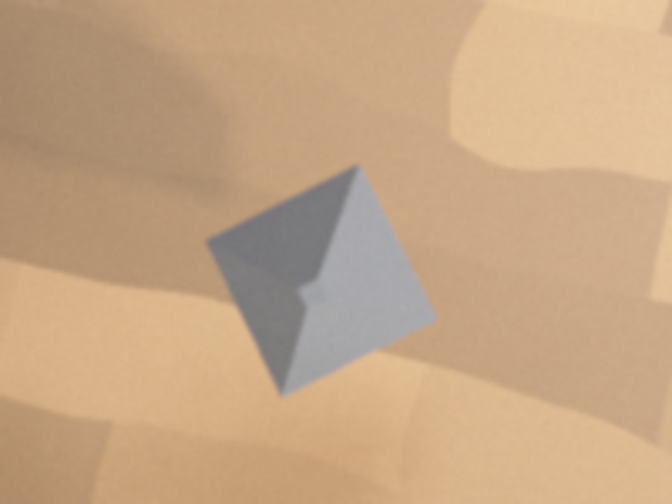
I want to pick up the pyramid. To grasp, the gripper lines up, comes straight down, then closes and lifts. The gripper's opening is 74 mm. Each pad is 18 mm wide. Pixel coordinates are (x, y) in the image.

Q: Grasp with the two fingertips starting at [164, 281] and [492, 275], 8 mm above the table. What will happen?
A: It slips out of the fingers as they lift.
